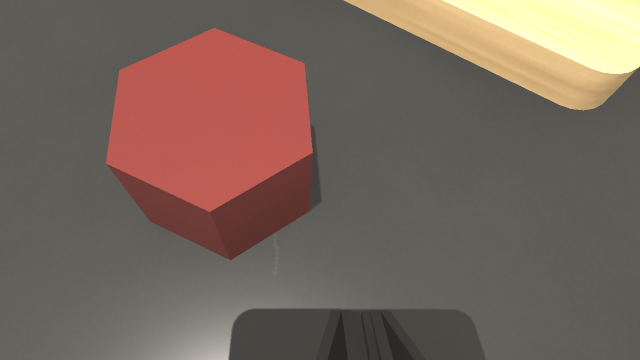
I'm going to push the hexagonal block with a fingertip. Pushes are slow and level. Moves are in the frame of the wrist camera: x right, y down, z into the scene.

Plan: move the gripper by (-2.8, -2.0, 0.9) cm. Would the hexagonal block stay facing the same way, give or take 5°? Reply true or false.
false

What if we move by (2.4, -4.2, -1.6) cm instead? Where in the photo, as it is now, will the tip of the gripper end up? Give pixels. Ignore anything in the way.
(551, 68)

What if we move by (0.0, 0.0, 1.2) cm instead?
(353, 317)
